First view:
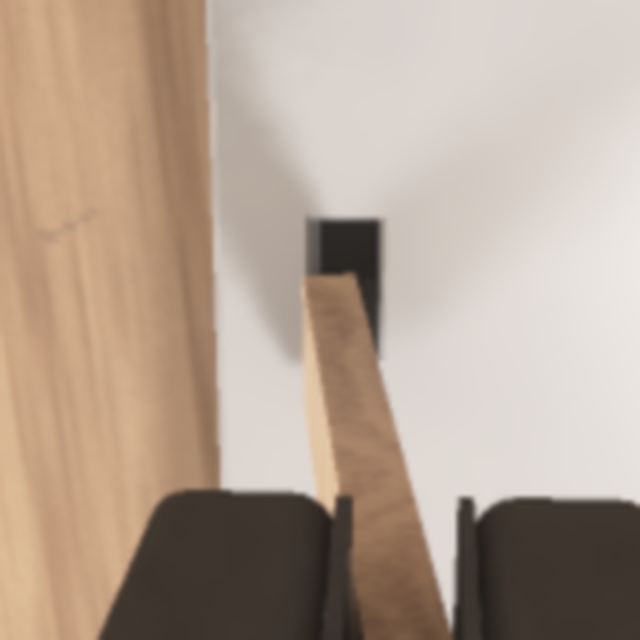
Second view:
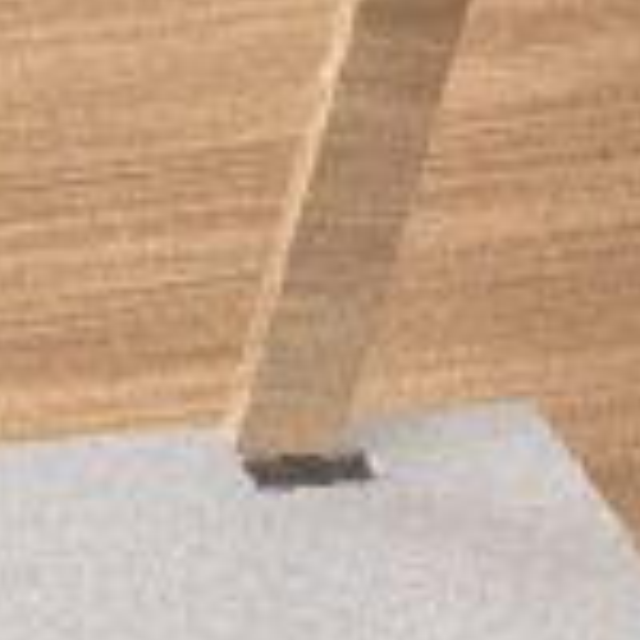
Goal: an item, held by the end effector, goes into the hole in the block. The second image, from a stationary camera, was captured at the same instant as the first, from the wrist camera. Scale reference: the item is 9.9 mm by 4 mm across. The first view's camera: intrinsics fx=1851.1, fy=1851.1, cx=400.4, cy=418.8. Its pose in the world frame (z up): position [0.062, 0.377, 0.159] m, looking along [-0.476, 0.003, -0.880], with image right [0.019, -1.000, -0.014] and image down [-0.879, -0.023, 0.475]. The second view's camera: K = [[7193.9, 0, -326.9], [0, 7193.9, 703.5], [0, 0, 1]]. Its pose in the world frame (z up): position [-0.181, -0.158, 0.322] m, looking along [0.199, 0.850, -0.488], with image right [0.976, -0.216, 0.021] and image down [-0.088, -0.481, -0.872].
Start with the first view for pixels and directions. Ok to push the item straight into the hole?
Not yet. Swing the item's back end 5° left and 9° to the far side, pivoting on its tip. Shift the item 0.9 mm right and 3.2 mm to the near side. Then push it straight in.
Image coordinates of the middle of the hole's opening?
(345, 289)
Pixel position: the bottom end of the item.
(328, 335)
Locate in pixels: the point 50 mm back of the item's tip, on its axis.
(384, 619)
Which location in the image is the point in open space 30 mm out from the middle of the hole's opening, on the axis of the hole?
(325, 487)
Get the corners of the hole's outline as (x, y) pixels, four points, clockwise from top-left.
(310, 220), (380, 221), (378, 355), (310, 354)
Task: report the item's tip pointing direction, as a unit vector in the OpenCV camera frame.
[-0.09, -0.33, 0.94]
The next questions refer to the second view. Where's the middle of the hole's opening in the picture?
(314, 469)
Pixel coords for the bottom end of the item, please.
(278, 446)
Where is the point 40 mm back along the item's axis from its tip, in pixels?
(389, 54)
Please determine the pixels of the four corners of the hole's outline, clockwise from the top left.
(244, 461), (365, 451), (383, 478), (261, 488)
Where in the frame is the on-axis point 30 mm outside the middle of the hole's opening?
(336, 162)
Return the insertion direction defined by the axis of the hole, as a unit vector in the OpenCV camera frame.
[-0.02, 0.87, 0.49]
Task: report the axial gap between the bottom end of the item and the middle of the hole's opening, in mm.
1.9 mm
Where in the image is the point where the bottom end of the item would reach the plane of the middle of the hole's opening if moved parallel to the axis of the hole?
(277, 466)
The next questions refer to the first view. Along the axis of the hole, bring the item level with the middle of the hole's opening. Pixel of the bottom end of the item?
(329, 324)
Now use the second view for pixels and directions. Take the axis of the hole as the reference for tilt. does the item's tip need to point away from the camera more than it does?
no
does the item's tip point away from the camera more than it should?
yes
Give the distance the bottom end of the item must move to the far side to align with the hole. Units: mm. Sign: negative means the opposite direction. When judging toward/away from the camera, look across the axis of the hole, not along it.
-0.2
